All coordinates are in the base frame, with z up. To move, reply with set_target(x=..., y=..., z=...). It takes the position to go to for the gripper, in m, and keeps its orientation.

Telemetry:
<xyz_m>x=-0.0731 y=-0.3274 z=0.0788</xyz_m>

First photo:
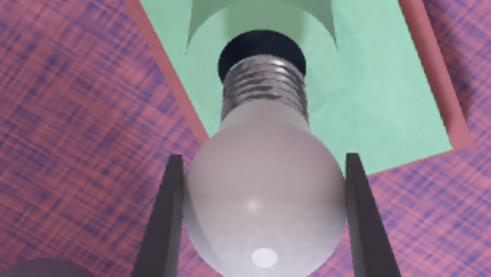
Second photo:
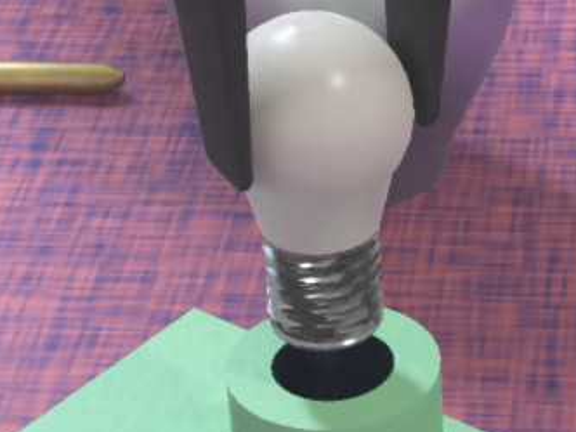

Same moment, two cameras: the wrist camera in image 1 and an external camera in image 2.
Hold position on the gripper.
set_target(x=-0.0731, y=-0.3274, z=0.0788)
